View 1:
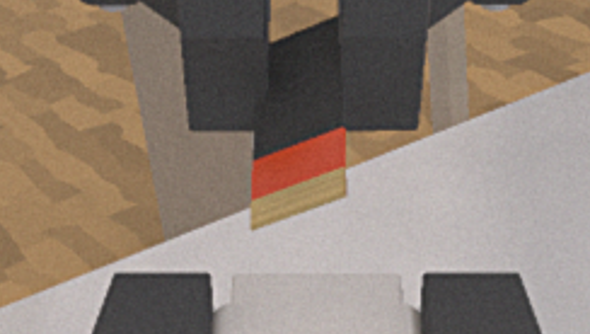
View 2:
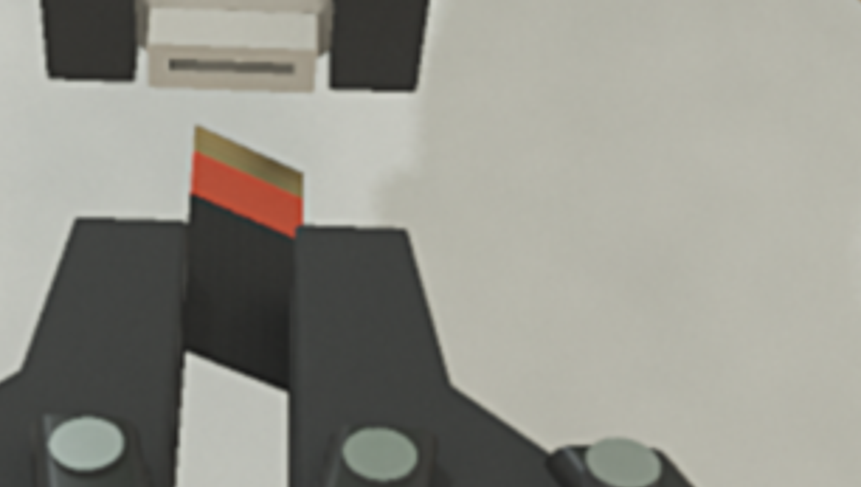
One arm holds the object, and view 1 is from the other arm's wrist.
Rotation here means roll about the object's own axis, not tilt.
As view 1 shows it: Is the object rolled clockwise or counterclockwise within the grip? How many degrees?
counterclockwise, 26 degrees

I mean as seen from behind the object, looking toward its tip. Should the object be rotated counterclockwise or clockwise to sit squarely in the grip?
counterclockwise

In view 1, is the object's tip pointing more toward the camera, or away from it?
toward

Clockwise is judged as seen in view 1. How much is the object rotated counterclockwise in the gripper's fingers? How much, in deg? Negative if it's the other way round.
26

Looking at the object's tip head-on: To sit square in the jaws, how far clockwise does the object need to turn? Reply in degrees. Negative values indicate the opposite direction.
26
